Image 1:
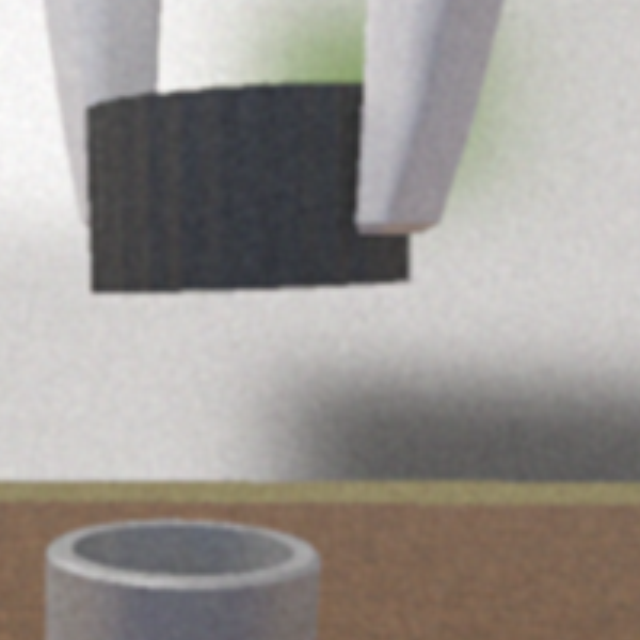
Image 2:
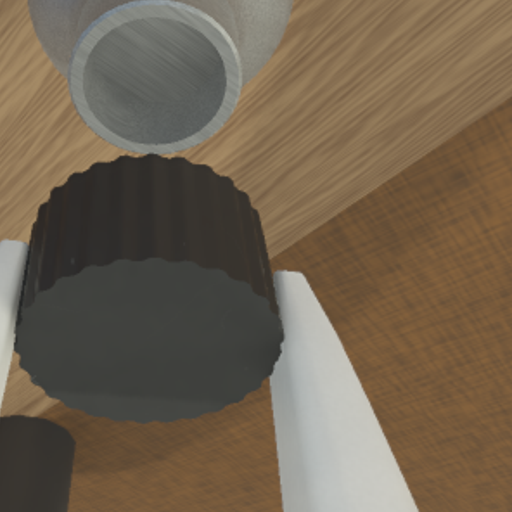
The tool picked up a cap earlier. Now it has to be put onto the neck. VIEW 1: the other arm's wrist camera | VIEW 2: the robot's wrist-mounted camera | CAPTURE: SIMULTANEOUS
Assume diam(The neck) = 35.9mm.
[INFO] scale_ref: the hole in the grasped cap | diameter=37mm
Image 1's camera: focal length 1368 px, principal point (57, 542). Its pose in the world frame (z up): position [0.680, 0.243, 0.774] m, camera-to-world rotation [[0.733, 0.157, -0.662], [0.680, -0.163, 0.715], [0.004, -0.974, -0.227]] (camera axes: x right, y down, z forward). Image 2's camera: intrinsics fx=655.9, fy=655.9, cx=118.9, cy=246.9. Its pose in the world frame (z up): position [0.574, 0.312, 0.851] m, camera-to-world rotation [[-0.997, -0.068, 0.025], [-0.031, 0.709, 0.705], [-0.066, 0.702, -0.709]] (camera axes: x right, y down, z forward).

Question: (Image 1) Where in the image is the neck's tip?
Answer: (182, 548)

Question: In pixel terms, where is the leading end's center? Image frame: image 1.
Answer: (248, 287)

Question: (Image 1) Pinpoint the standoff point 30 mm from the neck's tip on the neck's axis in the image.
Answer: (188, 318)

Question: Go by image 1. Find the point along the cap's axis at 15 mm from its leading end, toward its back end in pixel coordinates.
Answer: (247, 171)

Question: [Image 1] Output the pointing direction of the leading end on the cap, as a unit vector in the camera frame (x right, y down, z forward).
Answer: [0.04, 0.98, 0.20]

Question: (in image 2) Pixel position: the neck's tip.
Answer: (154, 86)

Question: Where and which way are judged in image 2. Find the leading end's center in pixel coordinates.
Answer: (146, 247)

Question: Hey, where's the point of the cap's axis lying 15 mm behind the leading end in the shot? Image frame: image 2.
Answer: (147, 310)

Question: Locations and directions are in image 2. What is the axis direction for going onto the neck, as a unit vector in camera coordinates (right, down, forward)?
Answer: [0.07, -0.70, 0.71]

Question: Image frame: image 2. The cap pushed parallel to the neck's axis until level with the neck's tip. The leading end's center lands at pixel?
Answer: (151, 140)

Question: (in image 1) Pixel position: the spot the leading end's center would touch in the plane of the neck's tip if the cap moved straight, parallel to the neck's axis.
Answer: (239, 531)

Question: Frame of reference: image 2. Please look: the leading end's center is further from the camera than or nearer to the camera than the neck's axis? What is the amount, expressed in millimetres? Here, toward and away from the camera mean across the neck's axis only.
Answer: 14 mm further

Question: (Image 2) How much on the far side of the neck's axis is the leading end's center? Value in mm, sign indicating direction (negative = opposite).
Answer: 14

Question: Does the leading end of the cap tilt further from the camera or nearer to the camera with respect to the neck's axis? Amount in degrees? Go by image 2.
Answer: 1° further

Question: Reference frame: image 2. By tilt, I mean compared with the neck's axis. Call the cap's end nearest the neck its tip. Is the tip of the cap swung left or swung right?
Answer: It's swung left.

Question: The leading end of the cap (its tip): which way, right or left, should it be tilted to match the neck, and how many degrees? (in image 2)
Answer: Right, 3°
